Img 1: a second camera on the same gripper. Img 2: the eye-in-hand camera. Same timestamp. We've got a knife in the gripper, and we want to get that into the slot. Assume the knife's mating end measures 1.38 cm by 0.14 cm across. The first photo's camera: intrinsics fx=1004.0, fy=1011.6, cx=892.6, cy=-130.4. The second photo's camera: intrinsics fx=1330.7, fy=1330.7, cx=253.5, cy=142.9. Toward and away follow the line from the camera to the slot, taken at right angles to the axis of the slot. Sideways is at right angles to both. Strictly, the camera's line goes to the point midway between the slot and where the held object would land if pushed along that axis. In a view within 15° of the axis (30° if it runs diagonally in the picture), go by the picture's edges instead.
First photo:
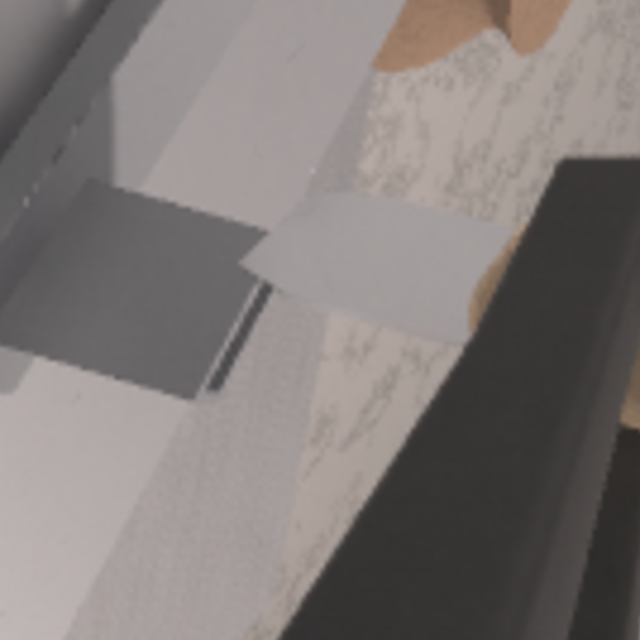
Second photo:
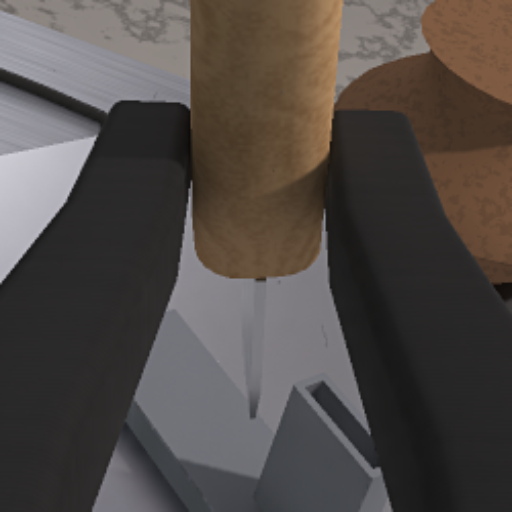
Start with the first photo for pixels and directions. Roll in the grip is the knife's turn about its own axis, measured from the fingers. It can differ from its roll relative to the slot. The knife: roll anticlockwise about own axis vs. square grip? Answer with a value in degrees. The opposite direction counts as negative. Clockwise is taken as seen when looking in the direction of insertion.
+7

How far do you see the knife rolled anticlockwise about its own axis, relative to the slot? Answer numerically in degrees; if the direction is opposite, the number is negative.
-29

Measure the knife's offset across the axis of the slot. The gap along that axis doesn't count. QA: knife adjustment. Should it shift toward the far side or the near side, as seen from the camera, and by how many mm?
Far side, 11.5 mm

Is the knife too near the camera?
Yes

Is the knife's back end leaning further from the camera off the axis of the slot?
No

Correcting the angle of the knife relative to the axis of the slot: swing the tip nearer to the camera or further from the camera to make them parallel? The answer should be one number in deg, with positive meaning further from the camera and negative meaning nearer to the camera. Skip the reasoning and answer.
-14

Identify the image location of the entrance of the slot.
(250, 317)

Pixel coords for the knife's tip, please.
(275, 229)

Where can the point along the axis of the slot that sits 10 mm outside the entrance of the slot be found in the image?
(331, 341)

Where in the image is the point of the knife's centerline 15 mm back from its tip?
(388, 258)

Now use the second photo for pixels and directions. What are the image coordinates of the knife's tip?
(249, 387)

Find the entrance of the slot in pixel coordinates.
(347, 423)

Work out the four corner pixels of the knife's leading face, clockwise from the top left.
(243, 357), (248, 356), (255, 418), (250, 419)

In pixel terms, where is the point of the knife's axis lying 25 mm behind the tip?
(253, 265)

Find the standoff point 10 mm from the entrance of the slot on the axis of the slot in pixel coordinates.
(367, 373)

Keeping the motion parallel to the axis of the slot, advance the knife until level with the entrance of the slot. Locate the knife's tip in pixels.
(243, 402)

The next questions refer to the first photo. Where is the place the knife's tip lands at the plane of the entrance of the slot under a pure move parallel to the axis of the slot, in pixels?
(250, 221)
